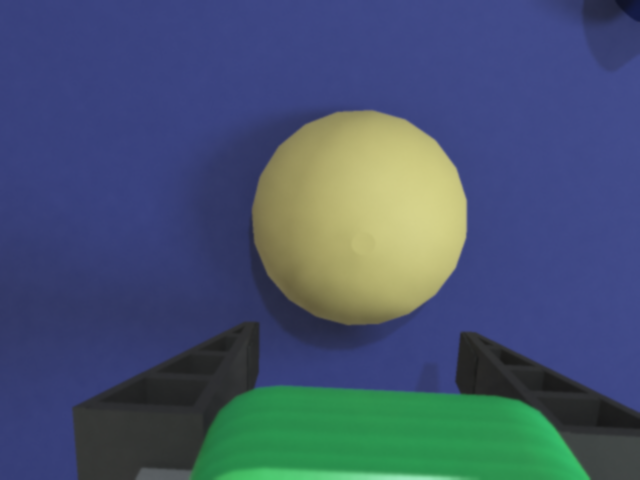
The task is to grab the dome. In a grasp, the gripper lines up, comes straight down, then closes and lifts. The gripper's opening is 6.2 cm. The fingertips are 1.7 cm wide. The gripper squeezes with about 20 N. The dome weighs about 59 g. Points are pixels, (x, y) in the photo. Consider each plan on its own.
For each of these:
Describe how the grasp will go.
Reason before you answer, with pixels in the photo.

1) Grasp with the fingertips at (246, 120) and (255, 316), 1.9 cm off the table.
Way in: clear.
The fingers overlap it by 0.7 cm from their tips.
They meet a corner or a slope.
That's too steep for friction to hold.
Answer: It slips out as the fingers close.

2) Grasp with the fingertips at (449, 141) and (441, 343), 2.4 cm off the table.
Way in: clear.
The fingers overlap it by 0.8 cm from their tips.
They meet a corner or a slope.
That's too steep for friction to hold.
Answer: It slips out of the fingers as they lift.
